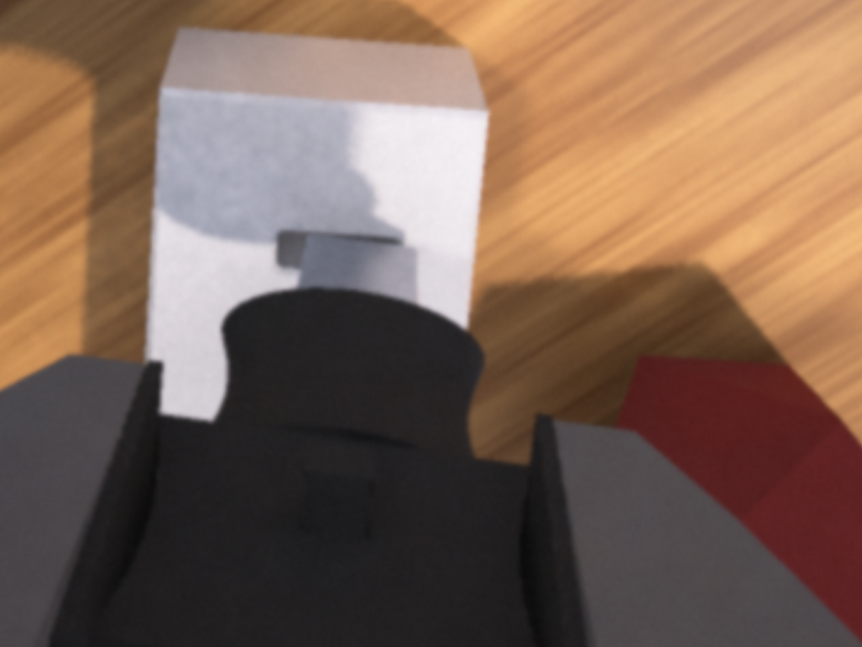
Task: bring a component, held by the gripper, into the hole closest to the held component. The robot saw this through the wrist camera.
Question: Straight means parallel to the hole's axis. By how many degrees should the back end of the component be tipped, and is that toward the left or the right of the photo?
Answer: 5°, toward the right.
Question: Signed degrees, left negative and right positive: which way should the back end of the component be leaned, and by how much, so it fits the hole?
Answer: +5°
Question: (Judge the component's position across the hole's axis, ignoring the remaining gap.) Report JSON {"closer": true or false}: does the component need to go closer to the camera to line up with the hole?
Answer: {"closer": false}
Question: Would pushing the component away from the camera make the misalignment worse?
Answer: No
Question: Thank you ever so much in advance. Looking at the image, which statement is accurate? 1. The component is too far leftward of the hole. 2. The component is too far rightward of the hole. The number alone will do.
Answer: 2
